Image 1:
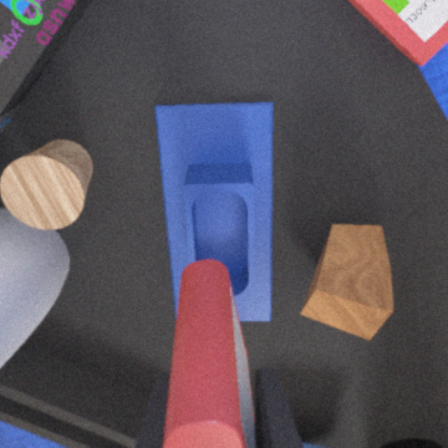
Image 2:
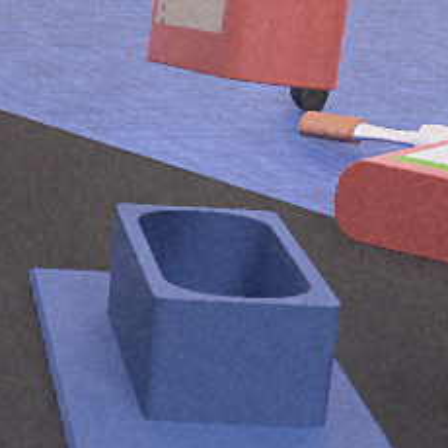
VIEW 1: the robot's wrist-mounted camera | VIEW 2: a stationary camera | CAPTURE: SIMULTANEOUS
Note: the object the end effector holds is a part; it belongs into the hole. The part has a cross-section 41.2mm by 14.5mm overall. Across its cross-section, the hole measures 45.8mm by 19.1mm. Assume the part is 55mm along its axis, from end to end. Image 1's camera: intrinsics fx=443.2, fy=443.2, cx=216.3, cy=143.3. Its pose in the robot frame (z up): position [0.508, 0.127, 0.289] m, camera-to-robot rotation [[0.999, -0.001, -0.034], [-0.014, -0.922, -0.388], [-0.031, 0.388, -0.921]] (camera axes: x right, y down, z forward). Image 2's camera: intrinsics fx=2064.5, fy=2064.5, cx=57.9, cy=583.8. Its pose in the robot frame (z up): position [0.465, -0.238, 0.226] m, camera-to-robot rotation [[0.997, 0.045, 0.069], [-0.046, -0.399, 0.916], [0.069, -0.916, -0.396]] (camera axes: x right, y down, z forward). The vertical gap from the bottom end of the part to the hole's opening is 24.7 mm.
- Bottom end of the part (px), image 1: (214, 317)
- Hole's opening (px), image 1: (221, 246)
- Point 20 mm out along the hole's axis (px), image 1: (219, 285)
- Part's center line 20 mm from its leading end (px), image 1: (216, 366)
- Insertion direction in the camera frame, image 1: [0.03, -0.39, 0.92]
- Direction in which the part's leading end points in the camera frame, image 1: [-0.02, -0.28, 0.96]
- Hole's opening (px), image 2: (219, 250)
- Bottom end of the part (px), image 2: (236, 74)
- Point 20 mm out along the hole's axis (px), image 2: (235, 100)
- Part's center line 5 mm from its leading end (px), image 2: (241, 33)
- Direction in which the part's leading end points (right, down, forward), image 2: [-0.11, 0.95, 0.28]
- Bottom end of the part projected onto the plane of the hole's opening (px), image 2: (216, 267)
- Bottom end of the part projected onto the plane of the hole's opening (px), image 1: (217, 266)

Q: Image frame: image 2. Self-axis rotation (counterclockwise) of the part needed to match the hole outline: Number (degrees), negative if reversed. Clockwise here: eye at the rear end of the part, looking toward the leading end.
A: -9.3

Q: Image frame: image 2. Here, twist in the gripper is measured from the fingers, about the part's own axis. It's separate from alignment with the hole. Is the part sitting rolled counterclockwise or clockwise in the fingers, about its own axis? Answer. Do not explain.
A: Counterclockwise

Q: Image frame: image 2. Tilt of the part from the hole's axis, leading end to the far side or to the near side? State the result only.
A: Near side

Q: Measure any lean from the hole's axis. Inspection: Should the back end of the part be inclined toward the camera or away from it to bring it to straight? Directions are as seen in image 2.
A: The back end should be inclined 7.2° toward the camera.

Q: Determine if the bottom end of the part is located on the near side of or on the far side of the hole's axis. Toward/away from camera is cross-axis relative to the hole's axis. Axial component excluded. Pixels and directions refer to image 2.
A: Near side

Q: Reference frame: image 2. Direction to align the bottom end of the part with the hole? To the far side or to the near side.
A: Far side

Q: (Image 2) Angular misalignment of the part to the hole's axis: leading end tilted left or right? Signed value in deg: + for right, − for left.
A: -1.9

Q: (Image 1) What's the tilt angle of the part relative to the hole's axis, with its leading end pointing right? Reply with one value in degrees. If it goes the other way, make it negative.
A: -2.6

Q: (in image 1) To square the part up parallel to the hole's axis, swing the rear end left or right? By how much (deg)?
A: 2.6° left

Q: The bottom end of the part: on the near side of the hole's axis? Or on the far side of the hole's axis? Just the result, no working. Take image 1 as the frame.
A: Far side

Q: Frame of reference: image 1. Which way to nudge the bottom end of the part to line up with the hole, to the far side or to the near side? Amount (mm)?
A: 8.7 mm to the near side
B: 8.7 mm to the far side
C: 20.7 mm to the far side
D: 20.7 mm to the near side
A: A
